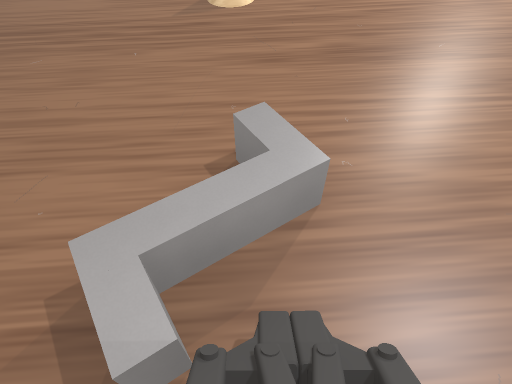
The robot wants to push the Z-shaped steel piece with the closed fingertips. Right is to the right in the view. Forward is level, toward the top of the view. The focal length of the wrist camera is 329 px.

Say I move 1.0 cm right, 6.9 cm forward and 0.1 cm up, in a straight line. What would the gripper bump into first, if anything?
The Z-shaped steel piece
